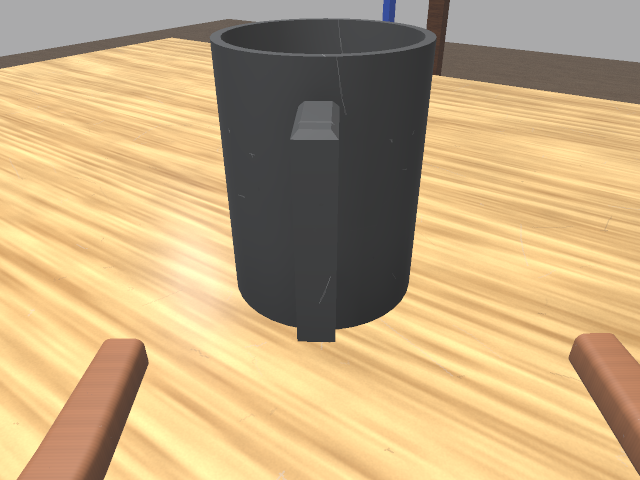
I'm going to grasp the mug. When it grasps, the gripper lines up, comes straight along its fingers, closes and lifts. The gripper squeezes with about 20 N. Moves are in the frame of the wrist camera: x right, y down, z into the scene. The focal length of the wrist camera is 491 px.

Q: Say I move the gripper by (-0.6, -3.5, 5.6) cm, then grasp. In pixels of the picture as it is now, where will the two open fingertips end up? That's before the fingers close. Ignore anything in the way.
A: (185, 214) and (470, 212)

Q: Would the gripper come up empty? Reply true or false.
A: false
